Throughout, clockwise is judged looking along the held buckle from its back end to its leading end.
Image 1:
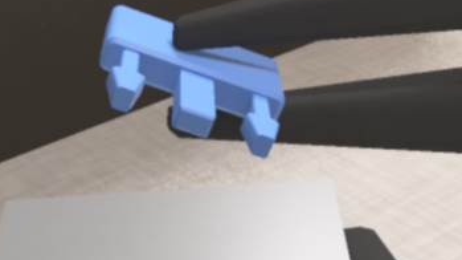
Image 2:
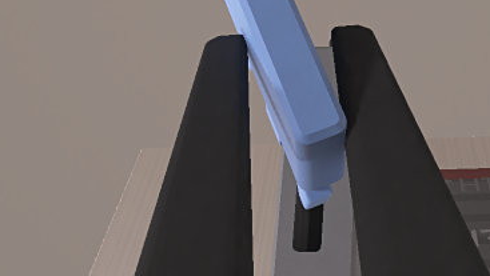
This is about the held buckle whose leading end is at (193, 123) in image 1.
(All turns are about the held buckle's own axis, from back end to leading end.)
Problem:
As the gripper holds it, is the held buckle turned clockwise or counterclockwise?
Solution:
Counterclockwise
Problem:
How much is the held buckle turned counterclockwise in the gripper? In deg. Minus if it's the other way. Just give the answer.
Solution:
+17
